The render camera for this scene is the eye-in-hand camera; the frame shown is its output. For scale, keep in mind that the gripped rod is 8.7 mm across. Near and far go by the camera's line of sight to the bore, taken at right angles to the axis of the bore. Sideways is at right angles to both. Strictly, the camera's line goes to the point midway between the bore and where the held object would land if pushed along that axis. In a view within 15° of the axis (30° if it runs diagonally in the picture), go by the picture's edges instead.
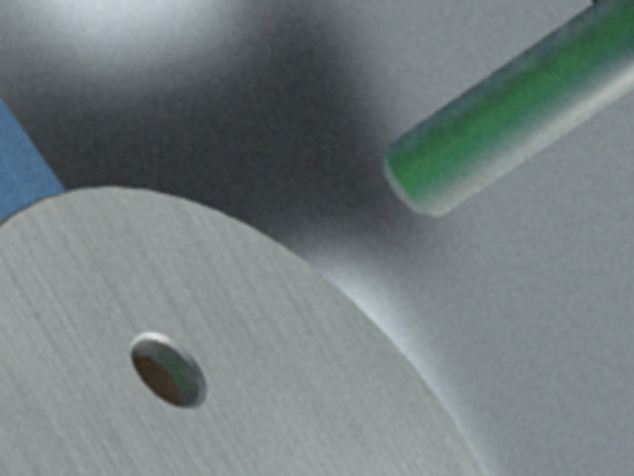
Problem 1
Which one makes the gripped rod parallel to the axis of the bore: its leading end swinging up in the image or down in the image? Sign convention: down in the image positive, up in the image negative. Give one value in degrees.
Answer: -2
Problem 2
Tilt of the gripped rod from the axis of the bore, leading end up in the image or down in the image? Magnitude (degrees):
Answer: down, 2°
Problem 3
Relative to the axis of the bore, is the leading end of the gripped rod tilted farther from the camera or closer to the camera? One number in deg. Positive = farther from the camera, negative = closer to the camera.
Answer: 1
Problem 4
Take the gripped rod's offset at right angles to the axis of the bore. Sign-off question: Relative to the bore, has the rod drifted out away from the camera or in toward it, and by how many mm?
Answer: In toward the camera, 4.3 mm
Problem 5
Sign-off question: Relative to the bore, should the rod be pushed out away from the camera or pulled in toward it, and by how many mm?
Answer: Out away from the camera, 4.3 mm
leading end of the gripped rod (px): (404, 188)
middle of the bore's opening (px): (170, 370)
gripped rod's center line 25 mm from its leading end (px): (602, 54)
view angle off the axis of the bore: 56°
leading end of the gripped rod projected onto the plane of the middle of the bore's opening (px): (128, 359)
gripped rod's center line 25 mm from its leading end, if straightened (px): (607, 61)
